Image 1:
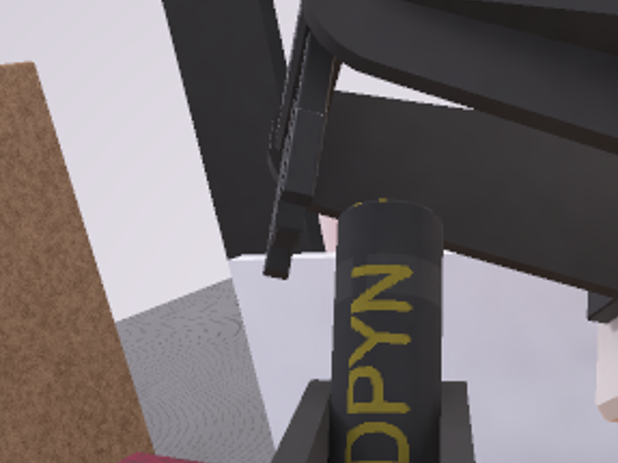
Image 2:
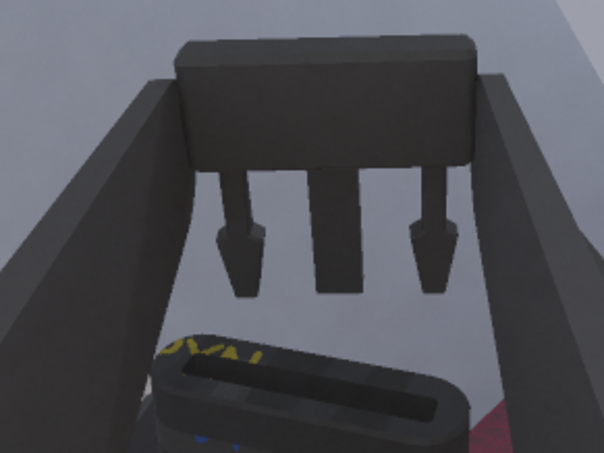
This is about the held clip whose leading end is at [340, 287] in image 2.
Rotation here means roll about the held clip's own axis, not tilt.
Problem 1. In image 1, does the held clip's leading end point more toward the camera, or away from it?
toward
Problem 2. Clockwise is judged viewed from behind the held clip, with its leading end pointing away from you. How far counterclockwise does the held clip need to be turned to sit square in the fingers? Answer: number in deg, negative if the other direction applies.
+1
